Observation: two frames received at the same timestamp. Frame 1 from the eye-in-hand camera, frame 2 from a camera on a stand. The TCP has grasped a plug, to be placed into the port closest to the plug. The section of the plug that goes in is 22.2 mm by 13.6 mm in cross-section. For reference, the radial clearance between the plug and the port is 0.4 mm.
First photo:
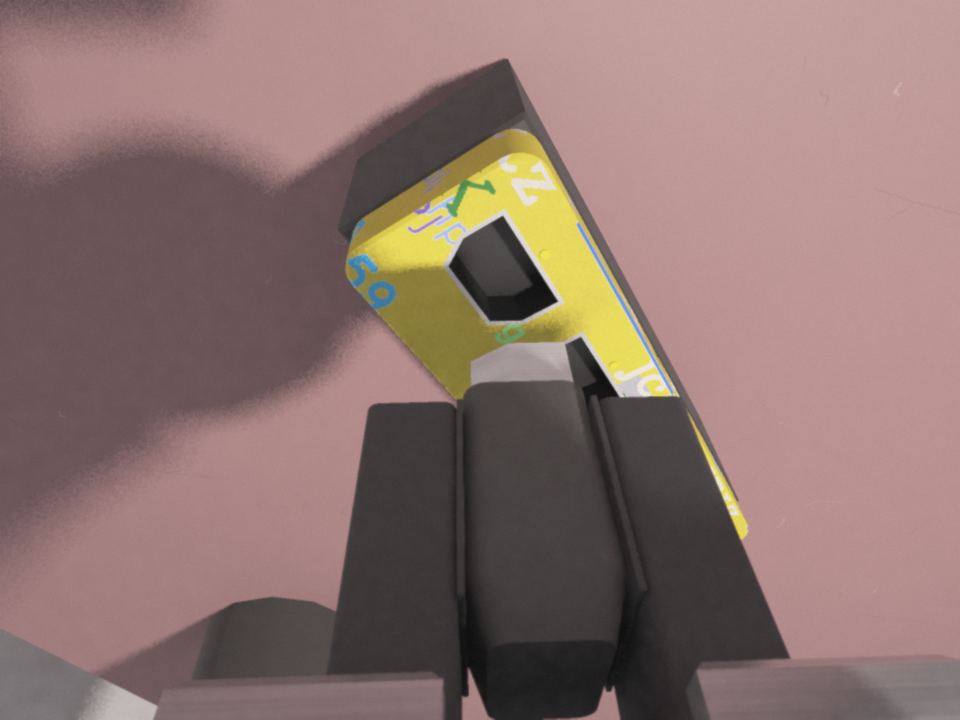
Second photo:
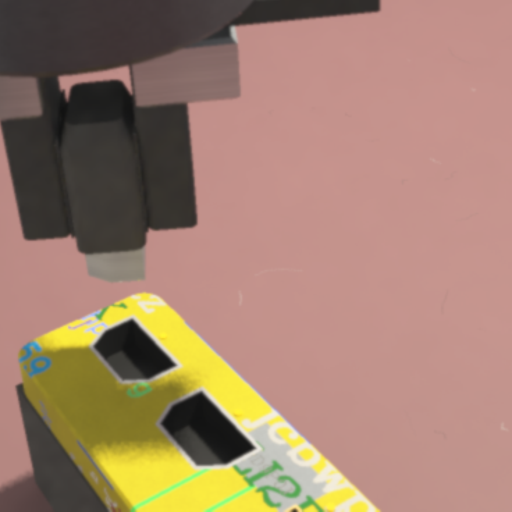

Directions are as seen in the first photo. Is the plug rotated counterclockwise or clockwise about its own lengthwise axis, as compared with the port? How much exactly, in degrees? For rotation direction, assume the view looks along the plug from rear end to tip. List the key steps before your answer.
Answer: Across its tip, its midline runs from [471, 398] to [557, 396]
Matched to the port, that would run from [477, 414] to [553, 379]
So it's rolled about 31° clockwise
Answer: clockwise, 31°
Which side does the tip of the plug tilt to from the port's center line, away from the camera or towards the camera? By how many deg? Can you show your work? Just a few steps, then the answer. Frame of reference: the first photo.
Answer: Tip at [514, 397]
30 mm back along its center line: [534, 571]
If it were straight, that would be at [538, 570]
The difference has a component of 0.9 px away from the camera
At about 4.53 px/mm, that's 0.9 / 4.53 = 0.2 mm
Its rear end leans asin(0.2 / 30) = 0° that way
Answer: 0°
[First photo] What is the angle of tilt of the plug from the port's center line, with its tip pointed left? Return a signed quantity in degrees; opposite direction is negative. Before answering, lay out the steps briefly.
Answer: Tip at [514, 397]
30 mm back along its center line: [534, 571]
If it were straight, that would be at [538, 570]
The difference has a component of 4.5 px left
At about 8.42 px/mm, that's 4.5 / 8.42 = 0.5 mm
Its rear end leans asin(0.5 / 30) = 1° that way, so its tip points right
Answer: -1
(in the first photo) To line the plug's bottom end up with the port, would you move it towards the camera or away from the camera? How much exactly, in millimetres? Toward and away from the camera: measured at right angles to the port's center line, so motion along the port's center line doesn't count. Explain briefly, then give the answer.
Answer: The first photo: tip at [514, 397], port at [500, 278]
The second photo: tip at [117, 254], port at [131, 352]
Let g be the gap along the axis, d the offset away from the first photo's camera, and s the offset to the right in the first photo
s ≈ -0.4 mm
In the first photo it looks 18.7 mm out along the axis: 0.53 g + 0.85 d = 18.7
In the second photo it looks 23.7 mm out along the axis: 0.74 g - 0.67 d + 0.03 s = 23.7
Solving: g = 33.2 mm, d = 1.3 mm
Answer: towards, 1.3 mm
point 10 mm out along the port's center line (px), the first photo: [504, 306]
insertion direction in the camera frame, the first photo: [-0.05, -0.64, 0.77]
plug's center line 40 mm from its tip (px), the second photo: [96, 111]
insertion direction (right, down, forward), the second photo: [0.11, 0.84, 0.53]
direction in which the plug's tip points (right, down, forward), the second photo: [0.13, 0.83, 0.54]
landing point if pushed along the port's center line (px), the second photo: [130, 355]
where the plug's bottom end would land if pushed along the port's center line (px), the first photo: [499, 283]
